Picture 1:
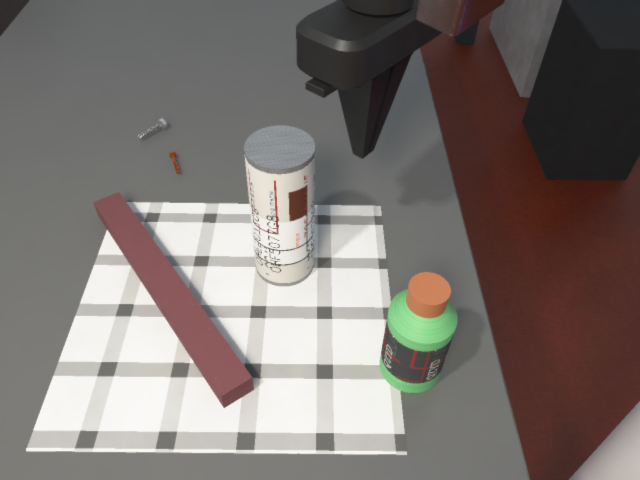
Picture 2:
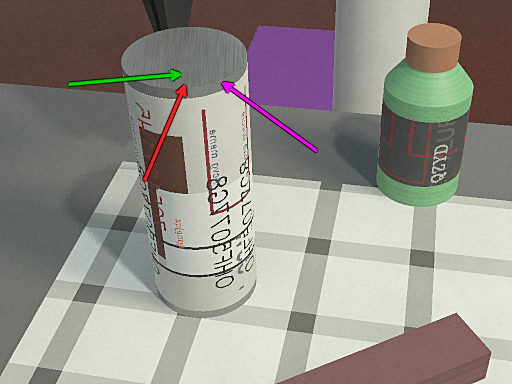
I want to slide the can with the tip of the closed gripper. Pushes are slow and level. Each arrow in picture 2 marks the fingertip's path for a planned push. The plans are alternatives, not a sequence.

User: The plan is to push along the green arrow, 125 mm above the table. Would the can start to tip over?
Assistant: Yes

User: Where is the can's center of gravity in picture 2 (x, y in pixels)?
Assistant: [196, 180]

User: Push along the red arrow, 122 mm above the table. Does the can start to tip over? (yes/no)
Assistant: yes
